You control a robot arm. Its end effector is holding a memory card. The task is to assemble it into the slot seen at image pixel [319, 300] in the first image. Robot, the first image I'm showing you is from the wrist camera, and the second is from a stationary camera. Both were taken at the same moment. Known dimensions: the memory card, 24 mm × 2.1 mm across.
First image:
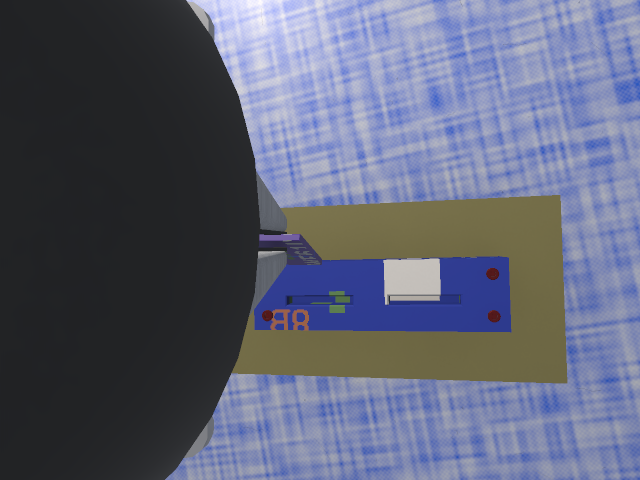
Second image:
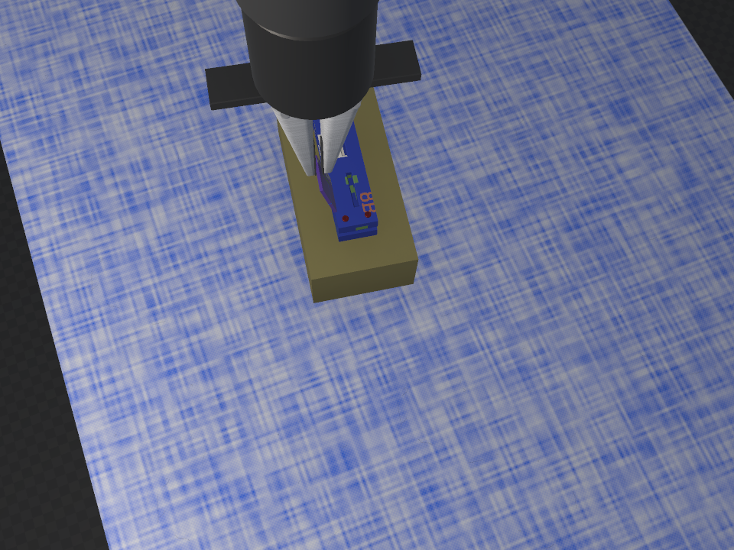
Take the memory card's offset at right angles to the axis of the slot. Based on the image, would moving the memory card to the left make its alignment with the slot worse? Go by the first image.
Yes
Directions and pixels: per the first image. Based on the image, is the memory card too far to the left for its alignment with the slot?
Yes
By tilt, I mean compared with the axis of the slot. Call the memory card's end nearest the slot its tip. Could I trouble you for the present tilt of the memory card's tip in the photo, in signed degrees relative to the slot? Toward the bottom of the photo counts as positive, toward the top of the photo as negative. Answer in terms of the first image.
+15°
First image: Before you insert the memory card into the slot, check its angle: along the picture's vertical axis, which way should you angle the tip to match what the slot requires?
Up
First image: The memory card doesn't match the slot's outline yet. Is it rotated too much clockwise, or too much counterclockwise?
It's rotated too much clockwise.
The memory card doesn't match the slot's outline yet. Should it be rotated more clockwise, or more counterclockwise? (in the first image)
It should be rotated more counterclockwise.
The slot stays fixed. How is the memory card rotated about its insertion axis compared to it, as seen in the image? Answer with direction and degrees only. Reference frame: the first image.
clockwise 2 degrees
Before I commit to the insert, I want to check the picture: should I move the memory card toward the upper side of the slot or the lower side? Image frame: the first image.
Move it toward the lower side in the picture.
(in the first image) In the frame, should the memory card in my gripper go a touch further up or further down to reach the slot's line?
down
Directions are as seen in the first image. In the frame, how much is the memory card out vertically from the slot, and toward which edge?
14.8 mm, toward the top edge
